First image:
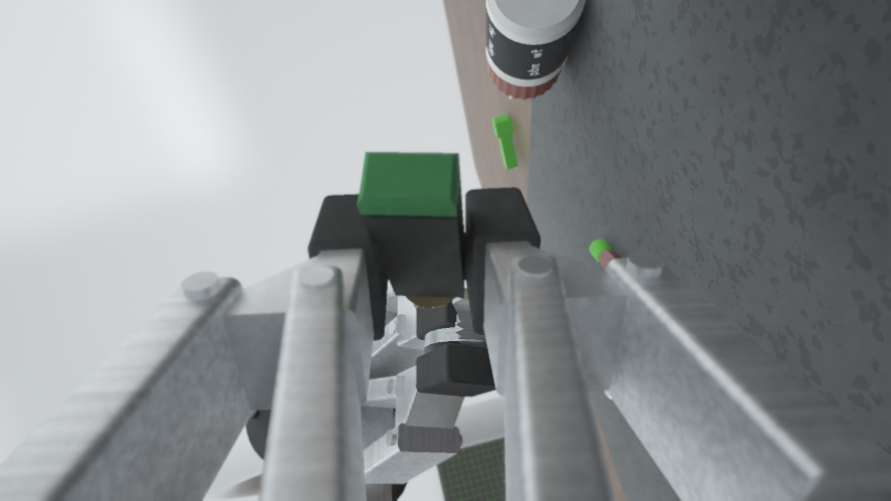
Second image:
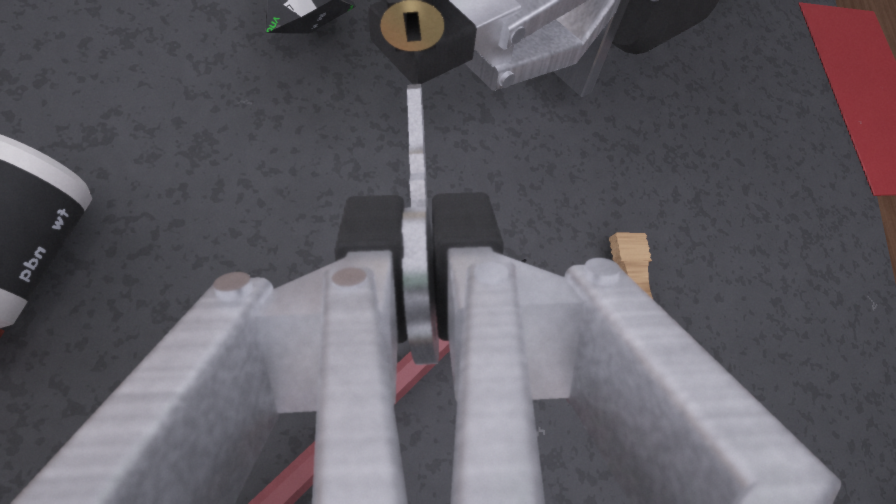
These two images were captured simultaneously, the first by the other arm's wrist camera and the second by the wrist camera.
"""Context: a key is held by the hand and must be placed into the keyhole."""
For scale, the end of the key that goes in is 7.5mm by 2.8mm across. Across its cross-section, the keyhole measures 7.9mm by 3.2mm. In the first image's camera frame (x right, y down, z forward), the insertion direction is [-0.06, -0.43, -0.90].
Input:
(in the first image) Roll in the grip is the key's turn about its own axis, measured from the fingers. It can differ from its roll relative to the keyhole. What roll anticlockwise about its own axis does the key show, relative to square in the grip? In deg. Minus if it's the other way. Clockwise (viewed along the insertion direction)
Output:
4.5
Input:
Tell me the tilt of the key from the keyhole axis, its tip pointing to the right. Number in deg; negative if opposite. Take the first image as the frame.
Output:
0.0
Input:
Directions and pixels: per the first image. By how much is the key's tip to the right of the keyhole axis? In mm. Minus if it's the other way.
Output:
6.7
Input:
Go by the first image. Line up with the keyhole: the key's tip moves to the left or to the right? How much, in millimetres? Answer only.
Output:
6.7 mm left
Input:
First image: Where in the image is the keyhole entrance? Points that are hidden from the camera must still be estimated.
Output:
(431, 276)
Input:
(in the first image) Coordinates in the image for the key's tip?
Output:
(466, 293)
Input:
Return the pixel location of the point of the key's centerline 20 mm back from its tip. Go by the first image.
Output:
(468, 321)
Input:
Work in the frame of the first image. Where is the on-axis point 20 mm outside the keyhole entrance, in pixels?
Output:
(438, 308)
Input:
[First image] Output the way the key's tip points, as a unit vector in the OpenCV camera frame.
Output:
[-0.06, -0.43, -0.90]
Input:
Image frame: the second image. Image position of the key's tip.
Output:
(414, 88)
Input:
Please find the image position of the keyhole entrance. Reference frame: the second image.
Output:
(412, 27)
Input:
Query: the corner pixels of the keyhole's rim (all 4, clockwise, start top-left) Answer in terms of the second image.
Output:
(402, 12), (418, 11), (421, 40), (407, 41)
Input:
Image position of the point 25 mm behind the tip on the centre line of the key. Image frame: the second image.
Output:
(418, 187)
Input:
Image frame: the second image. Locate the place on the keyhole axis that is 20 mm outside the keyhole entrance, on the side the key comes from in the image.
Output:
(415, 101)
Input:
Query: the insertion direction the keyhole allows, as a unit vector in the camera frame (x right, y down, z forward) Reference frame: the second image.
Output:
[-0.06, -0.91, 0.41]
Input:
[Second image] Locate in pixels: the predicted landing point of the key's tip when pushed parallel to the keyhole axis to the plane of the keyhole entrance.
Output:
(413, 51)
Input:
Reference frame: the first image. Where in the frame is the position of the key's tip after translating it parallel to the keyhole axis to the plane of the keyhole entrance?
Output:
(464, 275)
